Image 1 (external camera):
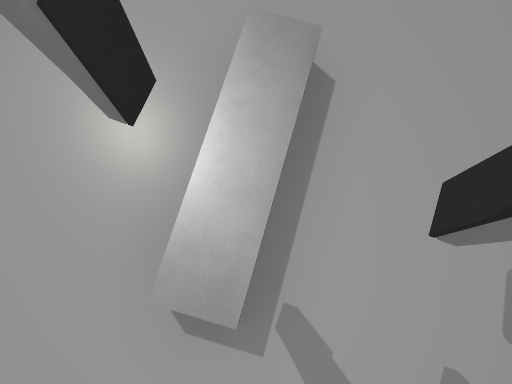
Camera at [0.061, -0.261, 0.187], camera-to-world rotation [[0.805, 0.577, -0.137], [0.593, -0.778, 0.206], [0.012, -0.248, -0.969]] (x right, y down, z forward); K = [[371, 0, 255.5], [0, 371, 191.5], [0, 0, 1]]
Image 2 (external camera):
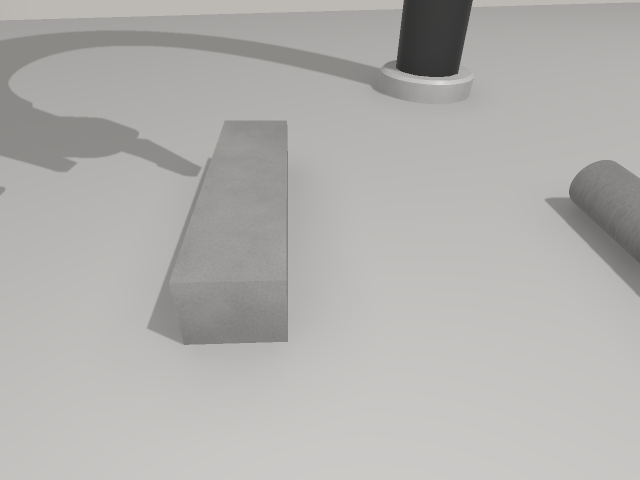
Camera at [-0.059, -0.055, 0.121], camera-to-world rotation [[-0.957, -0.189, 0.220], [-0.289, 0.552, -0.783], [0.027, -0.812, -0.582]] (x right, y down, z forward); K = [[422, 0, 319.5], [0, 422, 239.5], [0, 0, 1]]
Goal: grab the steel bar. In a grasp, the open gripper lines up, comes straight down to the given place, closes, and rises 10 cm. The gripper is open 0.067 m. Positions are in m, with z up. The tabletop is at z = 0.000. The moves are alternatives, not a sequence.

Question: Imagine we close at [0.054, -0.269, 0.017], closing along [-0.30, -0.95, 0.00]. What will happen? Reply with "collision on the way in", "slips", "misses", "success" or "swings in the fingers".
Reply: slips

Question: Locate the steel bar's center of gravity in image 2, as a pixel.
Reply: [248, 204]

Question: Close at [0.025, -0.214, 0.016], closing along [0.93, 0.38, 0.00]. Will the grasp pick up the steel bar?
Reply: Yes

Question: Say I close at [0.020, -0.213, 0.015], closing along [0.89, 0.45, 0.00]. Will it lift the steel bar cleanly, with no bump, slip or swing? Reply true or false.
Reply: true
